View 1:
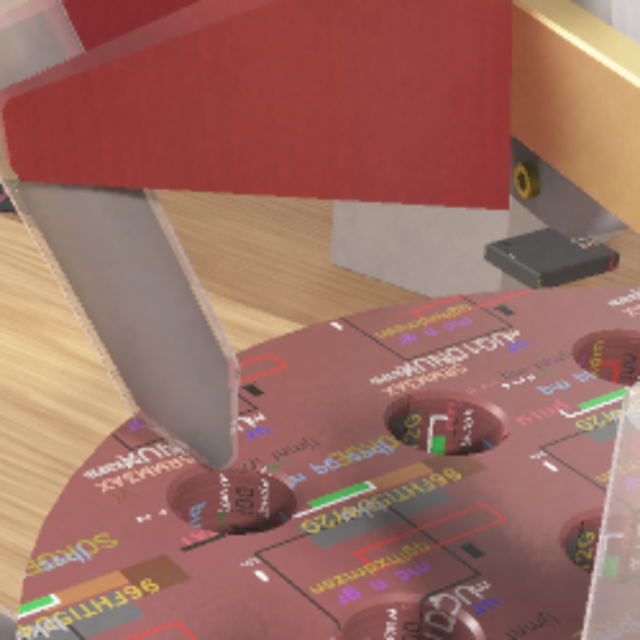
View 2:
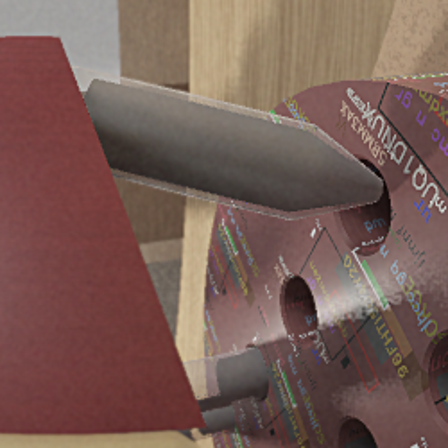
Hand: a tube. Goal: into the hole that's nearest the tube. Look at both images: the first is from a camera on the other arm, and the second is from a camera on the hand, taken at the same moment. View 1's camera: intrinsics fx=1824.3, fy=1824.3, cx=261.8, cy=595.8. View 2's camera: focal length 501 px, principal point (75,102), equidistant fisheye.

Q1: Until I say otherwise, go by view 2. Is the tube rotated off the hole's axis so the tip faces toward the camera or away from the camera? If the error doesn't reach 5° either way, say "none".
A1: toward

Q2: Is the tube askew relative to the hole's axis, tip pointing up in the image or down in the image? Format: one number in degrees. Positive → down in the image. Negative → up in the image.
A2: +22.6

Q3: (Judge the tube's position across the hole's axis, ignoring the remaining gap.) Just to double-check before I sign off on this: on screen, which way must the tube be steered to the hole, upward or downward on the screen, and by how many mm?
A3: Downward, 2 mm

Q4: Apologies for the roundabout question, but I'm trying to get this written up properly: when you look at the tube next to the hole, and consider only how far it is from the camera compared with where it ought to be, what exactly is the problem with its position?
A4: It's too close to the camera

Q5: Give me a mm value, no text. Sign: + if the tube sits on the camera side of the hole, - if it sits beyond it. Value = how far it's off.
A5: 8
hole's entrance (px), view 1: (234,496)
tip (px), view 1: (223,460)
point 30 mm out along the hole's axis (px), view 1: (240,311)
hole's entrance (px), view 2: (359,205)
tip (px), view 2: (377,190)
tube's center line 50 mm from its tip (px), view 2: (111,125)
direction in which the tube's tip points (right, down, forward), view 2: [0.95, 0.24, -0.19]
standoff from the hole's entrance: 1 mm
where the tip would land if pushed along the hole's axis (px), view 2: (381,189)
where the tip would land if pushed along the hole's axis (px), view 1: (223,466)
